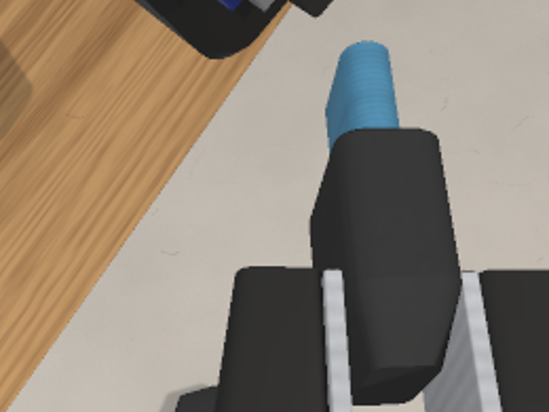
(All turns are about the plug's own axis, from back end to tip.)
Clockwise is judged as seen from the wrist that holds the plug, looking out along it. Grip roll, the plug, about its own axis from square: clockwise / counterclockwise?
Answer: clockwise
